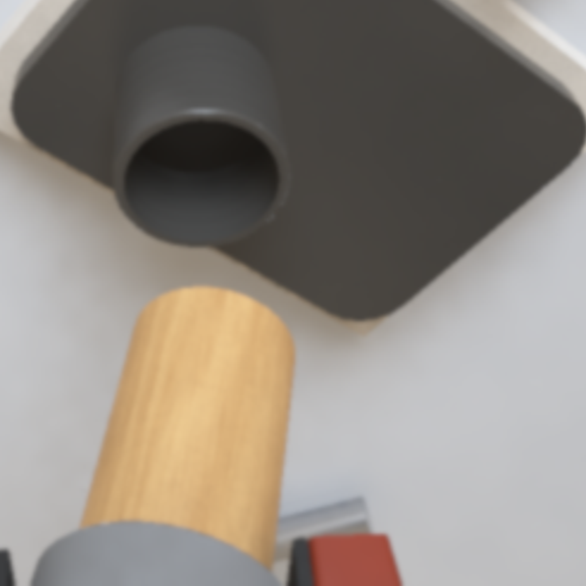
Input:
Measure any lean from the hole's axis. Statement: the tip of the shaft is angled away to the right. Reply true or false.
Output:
true

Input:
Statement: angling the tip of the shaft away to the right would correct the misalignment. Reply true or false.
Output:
false

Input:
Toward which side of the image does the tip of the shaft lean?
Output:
Right

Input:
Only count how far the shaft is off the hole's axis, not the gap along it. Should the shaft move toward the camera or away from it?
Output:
away

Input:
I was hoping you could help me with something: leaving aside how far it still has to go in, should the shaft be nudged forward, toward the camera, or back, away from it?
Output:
back

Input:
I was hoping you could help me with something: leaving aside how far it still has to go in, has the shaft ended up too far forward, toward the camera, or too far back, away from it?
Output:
forward
